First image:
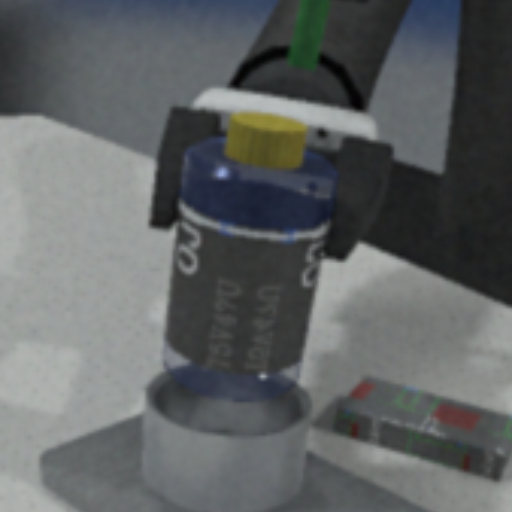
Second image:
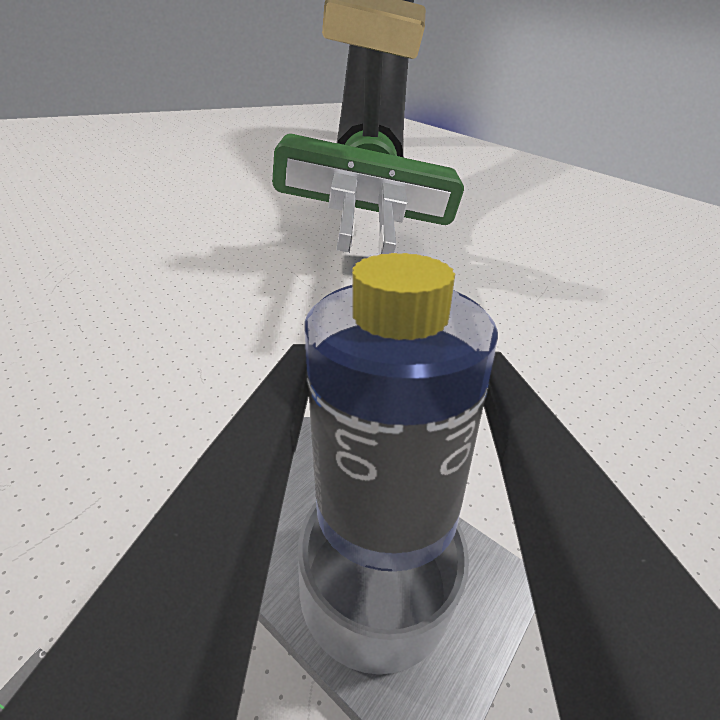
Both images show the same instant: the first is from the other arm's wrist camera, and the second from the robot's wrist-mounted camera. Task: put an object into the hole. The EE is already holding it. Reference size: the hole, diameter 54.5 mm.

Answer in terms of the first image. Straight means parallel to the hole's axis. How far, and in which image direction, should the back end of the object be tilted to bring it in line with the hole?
3° to the left
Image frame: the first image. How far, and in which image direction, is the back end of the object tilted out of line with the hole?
3° to the right
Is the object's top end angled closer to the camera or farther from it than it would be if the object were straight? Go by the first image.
It's angled closer to the camera.
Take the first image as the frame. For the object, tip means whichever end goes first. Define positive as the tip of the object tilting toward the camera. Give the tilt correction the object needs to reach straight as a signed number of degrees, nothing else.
5
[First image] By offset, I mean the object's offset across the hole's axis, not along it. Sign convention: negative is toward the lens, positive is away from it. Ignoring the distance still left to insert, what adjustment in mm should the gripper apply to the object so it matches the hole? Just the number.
5.9
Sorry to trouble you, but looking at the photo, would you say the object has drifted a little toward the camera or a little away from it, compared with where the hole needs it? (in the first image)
toward
